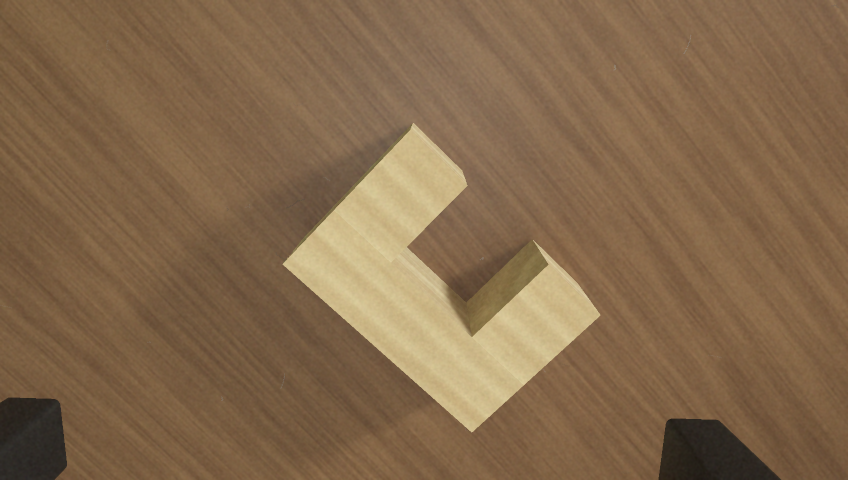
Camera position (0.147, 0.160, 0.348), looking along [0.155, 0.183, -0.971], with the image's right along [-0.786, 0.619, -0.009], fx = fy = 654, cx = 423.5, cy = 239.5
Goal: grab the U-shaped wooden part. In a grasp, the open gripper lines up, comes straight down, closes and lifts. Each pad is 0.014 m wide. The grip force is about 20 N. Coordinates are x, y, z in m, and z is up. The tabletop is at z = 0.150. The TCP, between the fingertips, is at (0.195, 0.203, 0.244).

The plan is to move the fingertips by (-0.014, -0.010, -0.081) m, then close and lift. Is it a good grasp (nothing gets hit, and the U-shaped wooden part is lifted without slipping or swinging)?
Yes

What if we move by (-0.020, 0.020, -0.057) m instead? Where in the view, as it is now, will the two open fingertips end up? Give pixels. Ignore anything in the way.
(288, 334) and (691, 346)

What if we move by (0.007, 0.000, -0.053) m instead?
(156, 341) and (569, 354)
